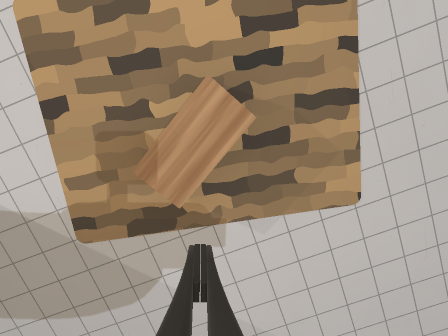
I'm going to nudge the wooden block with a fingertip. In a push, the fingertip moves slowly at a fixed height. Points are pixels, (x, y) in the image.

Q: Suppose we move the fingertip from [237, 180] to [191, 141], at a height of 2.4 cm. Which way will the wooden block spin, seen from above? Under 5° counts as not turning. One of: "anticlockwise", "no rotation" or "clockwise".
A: no rotation
